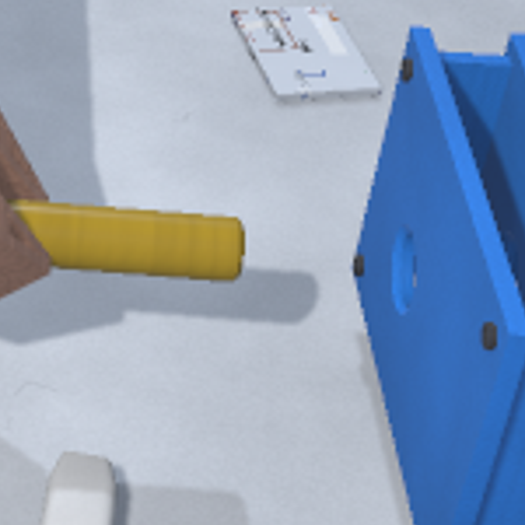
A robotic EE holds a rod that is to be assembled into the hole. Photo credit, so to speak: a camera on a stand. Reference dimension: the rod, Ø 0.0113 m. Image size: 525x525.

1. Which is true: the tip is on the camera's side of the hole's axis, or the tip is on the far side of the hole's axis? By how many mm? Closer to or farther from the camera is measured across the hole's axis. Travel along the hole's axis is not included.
Can't tell exactly from this view: probably between 1 mm to the far side and 11 mm to the far side. I'd look again from closer, or from another side.
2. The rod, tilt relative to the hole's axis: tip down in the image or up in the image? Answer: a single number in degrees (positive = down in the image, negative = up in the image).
1
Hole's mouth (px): (403, 269)
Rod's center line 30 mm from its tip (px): (67, 236)
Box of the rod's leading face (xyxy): [235, 222, 244, 277]
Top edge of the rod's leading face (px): (241, 222)
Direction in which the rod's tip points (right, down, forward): [1.00, 0.08, 0.01]
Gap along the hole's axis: 28 mm
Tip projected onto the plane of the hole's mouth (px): (399, 259)
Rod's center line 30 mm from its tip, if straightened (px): (67, 239)
